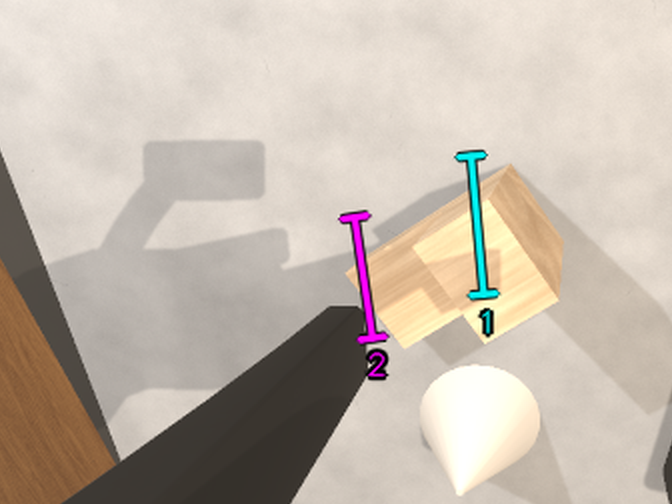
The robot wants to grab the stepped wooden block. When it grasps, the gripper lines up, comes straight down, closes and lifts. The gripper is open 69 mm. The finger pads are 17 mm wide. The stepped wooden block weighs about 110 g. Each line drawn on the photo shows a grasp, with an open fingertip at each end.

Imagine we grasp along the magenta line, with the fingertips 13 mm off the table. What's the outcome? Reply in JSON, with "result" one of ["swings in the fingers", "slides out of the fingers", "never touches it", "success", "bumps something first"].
{"result": "slides out of the fingers"}
